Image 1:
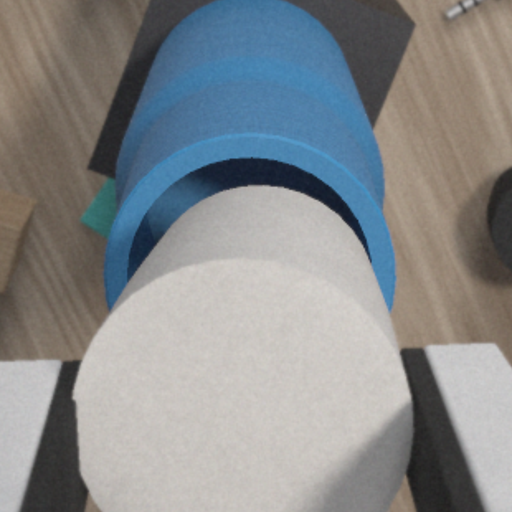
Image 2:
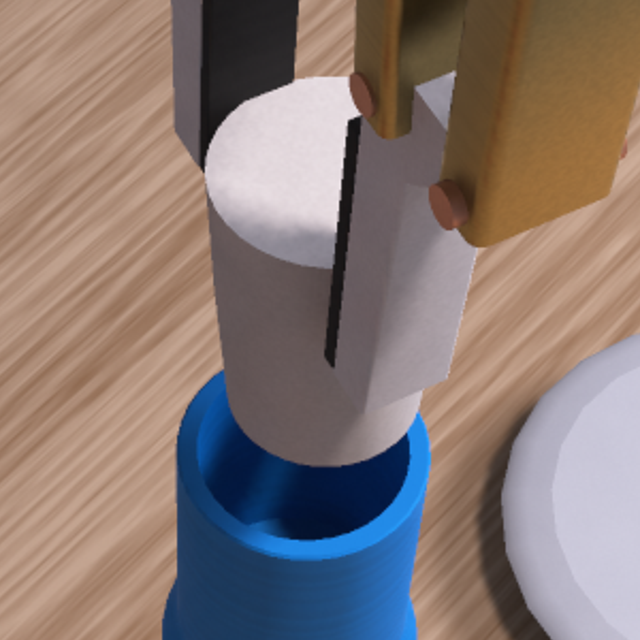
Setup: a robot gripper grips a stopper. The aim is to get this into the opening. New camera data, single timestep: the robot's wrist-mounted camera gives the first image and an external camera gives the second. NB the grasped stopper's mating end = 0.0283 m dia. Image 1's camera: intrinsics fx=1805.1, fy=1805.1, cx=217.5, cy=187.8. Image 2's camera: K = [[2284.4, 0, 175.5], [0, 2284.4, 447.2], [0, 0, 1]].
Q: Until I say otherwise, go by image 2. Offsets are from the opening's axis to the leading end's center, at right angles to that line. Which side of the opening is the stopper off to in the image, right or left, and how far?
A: Right, 2.0 mm
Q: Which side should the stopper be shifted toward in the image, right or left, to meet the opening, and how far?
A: Left, 2.0 mm
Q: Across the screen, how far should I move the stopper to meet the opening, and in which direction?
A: 2.0 mm to the left
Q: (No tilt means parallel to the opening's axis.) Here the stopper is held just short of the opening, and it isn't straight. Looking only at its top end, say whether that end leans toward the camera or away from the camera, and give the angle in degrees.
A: Away from the camera, 2°
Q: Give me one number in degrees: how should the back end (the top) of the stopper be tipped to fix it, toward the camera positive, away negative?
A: +2°
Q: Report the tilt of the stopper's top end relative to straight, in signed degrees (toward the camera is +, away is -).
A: -2°
